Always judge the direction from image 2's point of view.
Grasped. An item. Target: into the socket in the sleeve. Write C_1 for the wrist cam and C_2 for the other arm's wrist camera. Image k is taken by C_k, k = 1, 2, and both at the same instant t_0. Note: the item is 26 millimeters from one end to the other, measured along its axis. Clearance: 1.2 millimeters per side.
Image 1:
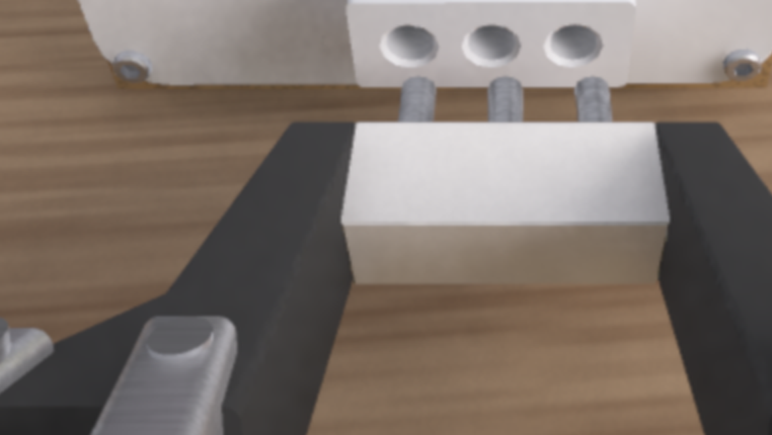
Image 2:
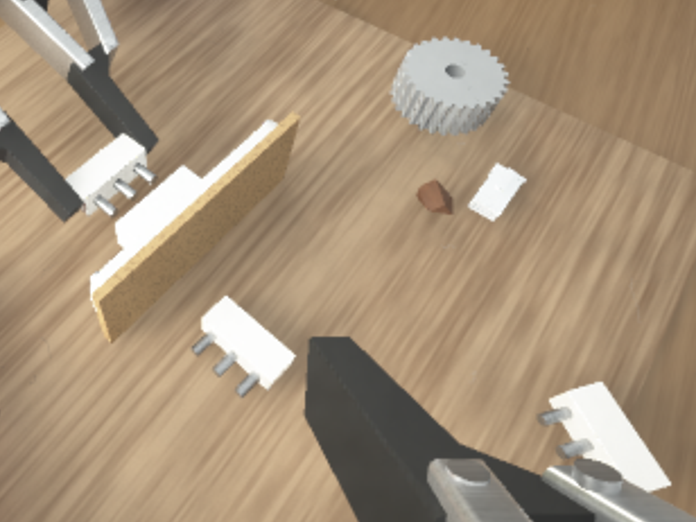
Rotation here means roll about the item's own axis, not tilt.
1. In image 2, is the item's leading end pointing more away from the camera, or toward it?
Toward
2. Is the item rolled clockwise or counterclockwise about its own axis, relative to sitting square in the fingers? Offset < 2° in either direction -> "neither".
neither
